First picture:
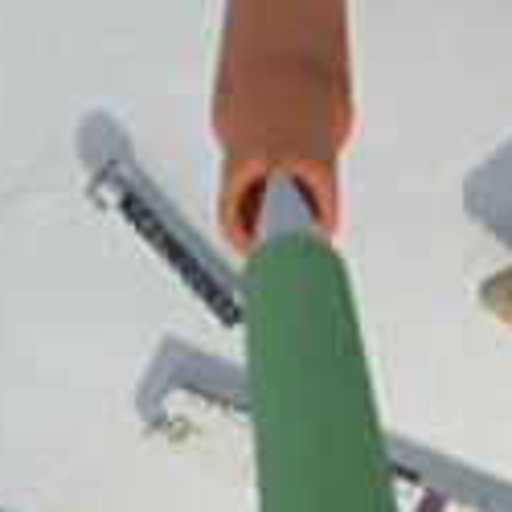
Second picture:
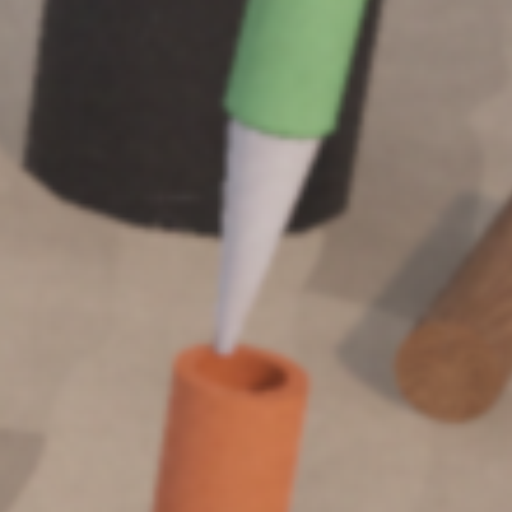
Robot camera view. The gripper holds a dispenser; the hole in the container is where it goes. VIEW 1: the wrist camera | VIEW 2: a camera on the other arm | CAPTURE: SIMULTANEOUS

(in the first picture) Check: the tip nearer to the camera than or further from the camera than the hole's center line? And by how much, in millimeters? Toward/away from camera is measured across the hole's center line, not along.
nearer, 4.7 mm
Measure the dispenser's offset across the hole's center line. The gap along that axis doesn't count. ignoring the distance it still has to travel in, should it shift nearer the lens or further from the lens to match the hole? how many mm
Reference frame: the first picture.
further from the lens, 4.7 mm
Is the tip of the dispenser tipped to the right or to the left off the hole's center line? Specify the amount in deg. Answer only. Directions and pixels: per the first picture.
left, 4°
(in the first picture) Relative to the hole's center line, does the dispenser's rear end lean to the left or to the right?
right
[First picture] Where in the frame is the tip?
(278, 173)
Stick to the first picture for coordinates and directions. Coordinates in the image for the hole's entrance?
(278, 211)
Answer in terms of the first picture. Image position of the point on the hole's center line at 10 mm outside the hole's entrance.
(276, 250)
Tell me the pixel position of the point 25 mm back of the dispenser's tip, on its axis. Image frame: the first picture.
(293, 276)
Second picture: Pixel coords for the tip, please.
(222, 350)
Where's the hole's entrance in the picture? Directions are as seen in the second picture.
(241, 371)
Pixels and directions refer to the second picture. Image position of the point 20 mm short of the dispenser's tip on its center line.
(265, 172)
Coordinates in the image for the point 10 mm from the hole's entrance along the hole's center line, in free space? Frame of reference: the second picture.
(256, 282)
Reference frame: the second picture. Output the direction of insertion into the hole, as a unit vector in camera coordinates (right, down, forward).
[-0.07, 0.93, 0.36]
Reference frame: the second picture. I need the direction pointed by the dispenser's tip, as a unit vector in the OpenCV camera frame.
[-0.14, 0.92, 0.35]
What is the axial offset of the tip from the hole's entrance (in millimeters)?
0.2 mm
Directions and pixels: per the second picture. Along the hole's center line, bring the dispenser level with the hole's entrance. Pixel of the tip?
(222, 352)
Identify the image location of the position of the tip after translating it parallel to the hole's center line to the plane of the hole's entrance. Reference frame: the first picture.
(278, 172)
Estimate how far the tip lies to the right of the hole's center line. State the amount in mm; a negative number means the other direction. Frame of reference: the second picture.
-2.3
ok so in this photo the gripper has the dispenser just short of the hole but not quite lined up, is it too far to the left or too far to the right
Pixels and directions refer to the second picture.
too far to the left
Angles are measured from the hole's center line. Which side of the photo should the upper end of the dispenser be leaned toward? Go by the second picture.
The left.
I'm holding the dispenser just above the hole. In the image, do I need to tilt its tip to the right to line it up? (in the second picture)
Yes
